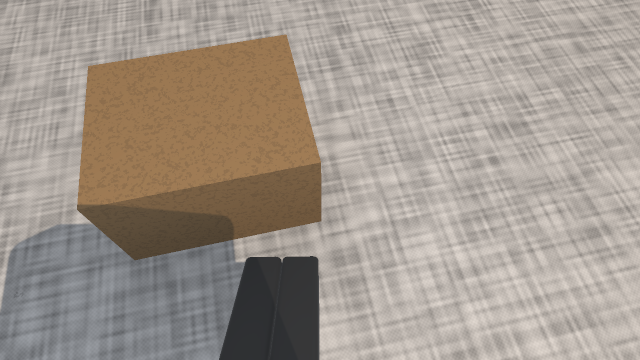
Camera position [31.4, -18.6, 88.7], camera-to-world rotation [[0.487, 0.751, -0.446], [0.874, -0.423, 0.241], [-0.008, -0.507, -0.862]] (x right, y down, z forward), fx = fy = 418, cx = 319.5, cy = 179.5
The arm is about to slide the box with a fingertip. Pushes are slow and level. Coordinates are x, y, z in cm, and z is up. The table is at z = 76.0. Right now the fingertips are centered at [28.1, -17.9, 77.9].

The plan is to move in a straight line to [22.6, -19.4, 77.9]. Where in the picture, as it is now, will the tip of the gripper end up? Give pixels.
[161, 154]

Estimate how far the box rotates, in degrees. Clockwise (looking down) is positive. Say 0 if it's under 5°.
24

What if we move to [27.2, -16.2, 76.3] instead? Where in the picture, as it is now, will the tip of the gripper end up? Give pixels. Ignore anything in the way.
[324, 246]

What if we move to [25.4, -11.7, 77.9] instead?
[417, 121]
